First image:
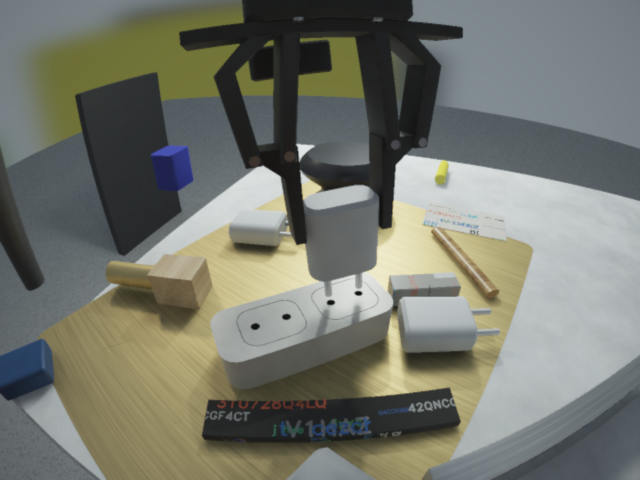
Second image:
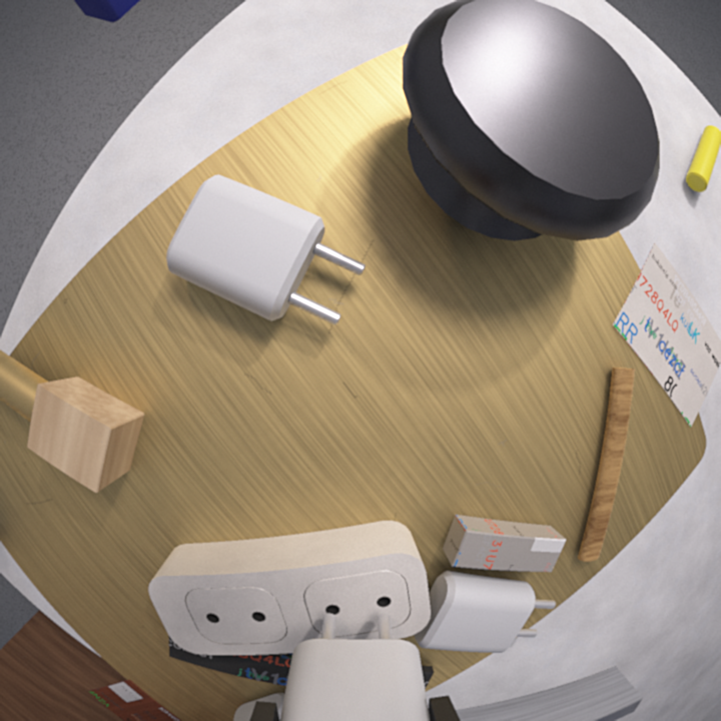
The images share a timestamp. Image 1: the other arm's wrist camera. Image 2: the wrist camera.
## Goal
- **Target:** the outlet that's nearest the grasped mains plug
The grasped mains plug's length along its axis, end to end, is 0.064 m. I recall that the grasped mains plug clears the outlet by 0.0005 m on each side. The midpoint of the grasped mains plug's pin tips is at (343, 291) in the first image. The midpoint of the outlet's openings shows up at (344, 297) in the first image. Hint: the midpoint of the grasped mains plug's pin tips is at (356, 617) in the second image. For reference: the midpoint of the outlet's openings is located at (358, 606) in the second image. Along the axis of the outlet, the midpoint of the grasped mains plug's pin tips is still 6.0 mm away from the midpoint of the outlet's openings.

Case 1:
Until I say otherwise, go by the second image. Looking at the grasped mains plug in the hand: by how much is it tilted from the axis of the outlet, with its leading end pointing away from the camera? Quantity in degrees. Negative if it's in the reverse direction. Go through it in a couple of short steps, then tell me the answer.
If it were straight, the grasped mains plug would be seen about 42° from end-on
It's seen about 45° from end-on
Its rear end leans 45 - 42 = 3° away from the camera, so its leading end points toward the camera
So: -3

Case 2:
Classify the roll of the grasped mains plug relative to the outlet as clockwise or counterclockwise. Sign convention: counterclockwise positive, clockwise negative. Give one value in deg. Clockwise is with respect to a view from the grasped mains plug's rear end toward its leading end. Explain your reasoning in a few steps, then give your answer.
Across its leading end, its midline runs from (324, 616) to (389, 616)
Matched to the outlet, that would run from (324, 619) to (389, 613)
So it's rolled about 9° clockwise
So: -9

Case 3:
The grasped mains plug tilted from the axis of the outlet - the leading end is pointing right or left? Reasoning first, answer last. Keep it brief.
Leading end at (356, 617)
30 mm back along its center line: (355, 681)
If it were straight, that would be at (363, 678)
The difference has a component of 7.6 px left
At about 3.43 px/mm, that's 7.6 / 3.43 = 2.2 mm
Its rear end leans asin(2.2 / 30) = 4° that way, so its leading end points right
So: right
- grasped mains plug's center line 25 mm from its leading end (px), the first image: (342, 258)
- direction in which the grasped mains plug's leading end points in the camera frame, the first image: [0.07, 0.80, 0.59]
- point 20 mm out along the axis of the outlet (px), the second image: (362, 642)
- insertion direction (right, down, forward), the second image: [-0.07, -0.06, 1.00]
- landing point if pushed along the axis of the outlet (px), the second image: (355, 606)
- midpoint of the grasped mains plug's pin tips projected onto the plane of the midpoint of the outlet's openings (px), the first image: (343, 298)

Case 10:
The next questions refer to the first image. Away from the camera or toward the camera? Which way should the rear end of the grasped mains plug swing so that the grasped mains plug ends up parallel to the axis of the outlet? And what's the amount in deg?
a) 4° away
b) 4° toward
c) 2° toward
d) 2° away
a

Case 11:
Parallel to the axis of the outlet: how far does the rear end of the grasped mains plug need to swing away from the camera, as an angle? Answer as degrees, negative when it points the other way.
4
